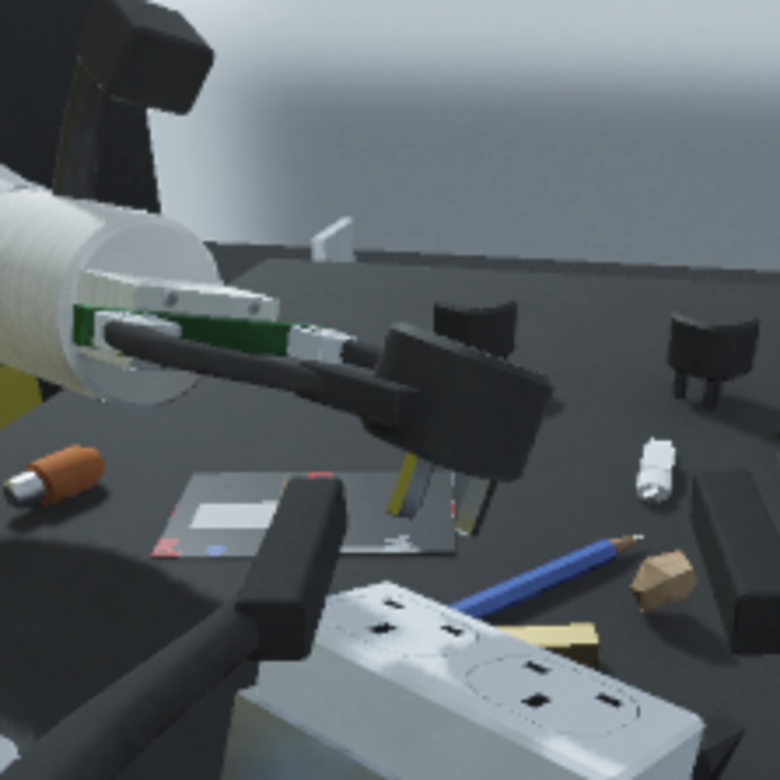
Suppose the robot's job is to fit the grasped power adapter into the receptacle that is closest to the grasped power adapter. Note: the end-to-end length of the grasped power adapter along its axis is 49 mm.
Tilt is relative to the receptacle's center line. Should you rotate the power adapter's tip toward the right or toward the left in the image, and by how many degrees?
Toward the right, 10°

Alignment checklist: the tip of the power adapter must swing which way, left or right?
right

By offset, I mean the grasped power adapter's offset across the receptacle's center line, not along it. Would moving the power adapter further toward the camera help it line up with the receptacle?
Yes

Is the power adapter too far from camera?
Yes

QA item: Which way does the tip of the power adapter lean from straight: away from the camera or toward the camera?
The tip leans 4° toward the camera.
